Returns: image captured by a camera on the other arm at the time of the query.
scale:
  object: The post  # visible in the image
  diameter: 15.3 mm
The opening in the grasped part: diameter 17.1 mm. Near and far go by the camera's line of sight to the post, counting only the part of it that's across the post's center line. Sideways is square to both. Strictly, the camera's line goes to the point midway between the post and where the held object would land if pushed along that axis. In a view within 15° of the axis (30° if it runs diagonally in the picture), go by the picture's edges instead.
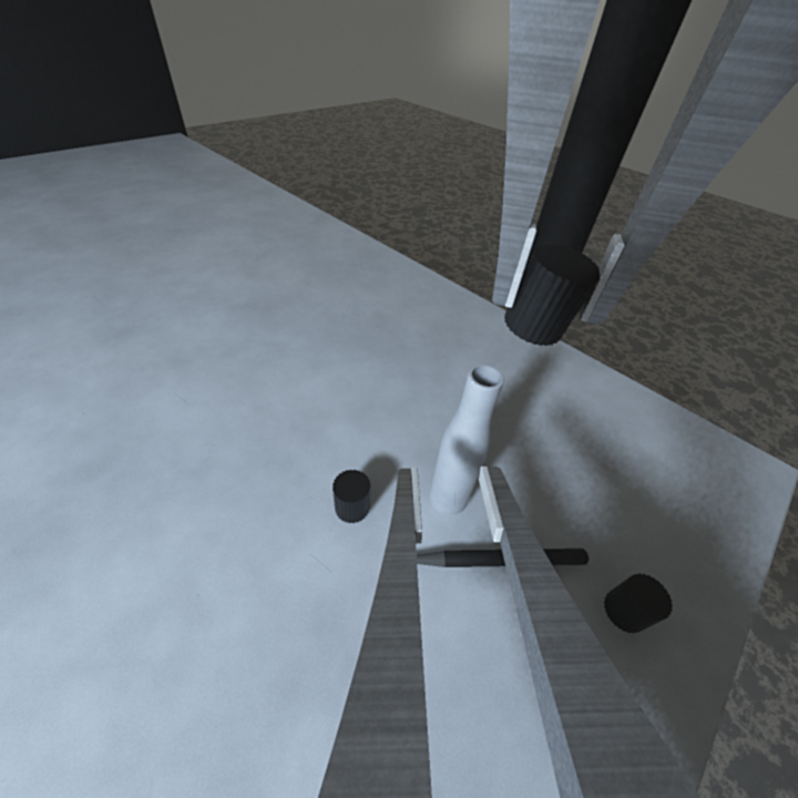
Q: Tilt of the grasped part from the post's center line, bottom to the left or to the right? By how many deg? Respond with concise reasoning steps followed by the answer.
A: Bottom at [532, 325]
20 mm back along its center line: [560, 275]
If it were straight, that would be at [553, 272]
The difference has a component of 8.1 px to the right
At about 3.35 px/mm, that's 8.1 / 3.35 = 2.4 mm
Its upper end leans asin(2.4 / 20) = 7° that way, so its bottom points to the left
So: Left, 7 degrees

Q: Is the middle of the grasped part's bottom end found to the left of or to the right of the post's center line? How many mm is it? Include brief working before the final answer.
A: Bottom at [532, 325], post at [486, 376]
Gap along the axis ≈ 34.0 mm
Pushed straight on, it lands at [507, 392]
Its miss has a component of 25.0 px to the right
Scale that way ≈ 2.46 px/mm
Offset = 25.0 / 2.46 = 10.2 mm
So: Right, 10.2 mm

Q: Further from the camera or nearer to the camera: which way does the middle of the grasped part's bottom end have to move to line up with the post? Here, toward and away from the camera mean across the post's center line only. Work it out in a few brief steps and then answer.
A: Bottom at [532, 325], post at [486, 376]
Gap along the axis ≈ 34.0 mm
Pushed straight on, it lands at [507, 392]
Its miss has a component of 9.6 px nearer to the camera
Scale that way ≈ 1.62 px/mm
Offset = 9.6 / 1.62 = 5.9 mm
So: Further
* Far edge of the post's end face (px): [490, 365]
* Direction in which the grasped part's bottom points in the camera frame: [-0.17, 0.63, 0.75]
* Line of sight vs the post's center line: 49 degrees
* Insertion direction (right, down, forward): [-0.07, 0.68, 0.73]
